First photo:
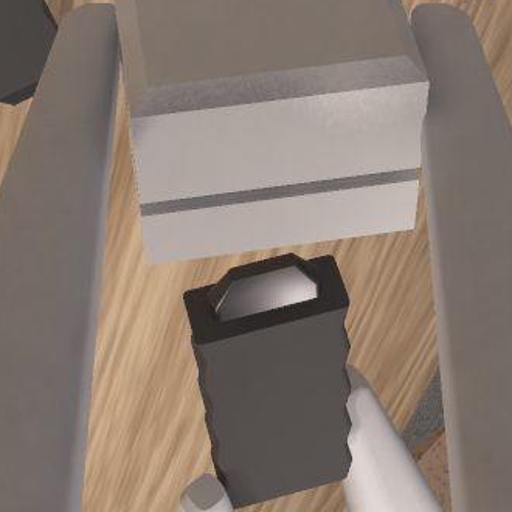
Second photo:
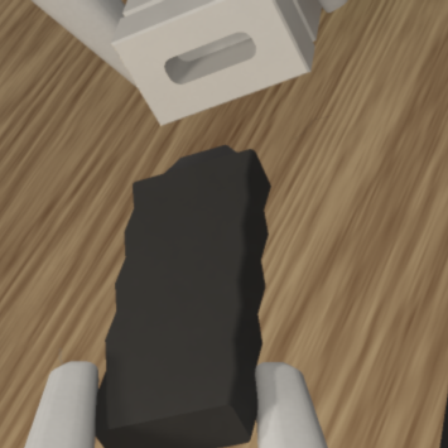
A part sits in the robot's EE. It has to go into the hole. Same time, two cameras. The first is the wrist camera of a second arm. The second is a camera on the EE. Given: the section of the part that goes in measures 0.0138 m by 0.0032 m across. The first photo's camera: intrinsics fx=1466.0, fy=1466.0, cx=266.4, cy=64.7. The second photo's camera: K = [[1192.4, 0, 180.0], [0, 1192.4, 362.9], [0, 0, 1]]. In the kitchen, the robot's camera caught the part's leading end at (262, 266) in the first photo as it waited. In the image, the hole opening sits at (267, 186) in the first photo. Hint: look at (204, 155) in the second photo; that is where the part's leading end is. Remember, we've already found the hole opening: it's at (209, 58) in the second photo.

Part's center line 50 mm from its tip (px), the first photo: (281, 457)
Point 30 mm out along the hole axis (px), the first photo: (269, 347)
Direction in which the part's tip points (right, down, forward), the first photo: [-0.05, -0.65, -0.76]
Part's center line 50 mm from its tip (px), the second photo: (175, 407)
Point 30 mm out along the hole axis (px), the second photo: (178, 170)
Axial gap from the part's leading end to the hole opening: 20.3 mm
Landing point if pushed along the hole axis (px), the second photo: (223, 82)
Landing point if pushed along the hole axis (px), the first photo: (261, 152)
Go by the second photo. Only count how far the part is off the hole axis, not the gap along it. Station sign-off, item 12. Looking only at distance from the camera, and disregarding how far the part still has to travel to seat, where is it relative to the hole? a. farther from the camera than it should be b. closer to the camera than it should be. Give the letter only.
a
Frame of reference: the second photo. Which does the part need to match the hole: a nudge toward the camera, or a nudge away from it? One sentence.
It needs a nudge toward the camera.
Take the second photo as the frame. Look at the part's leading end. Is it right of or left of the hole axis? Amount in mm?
Right, 3.2 mm
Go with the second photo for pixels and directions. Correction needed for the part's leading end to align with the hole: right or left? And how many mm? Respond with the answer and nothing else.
Left, 3.2 mm
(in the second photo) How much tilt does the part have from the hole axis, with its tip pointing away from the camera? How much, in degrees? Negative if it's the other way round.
-1
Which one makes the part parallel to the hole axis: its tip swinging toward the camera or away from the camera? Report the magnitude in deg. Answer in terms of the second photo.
Away, 1°
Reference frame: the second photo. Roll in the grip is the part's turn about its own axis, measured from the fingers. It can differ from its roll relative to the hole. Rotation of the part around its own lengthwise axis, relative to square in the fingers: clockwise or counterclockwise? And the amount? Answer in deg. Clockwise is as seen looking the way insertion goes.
Counterclockwise, 23°
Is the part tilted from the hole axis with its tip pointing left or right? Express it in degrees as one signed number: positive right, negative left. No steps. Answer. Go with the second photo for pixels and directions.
-5
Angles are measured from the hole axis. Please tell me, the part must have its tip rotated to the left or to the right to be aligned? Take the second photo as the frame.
To the right.
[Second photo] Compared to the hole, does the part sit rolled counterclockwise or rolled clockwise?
Clockwise
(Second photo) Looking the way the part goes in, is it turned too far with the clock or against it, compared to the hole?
With it
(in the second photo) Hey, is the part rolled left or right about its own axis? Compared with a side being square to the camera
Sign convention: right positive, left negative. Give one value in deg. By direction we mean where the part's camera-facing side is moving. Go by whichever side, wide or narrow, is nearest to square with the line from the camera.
-27
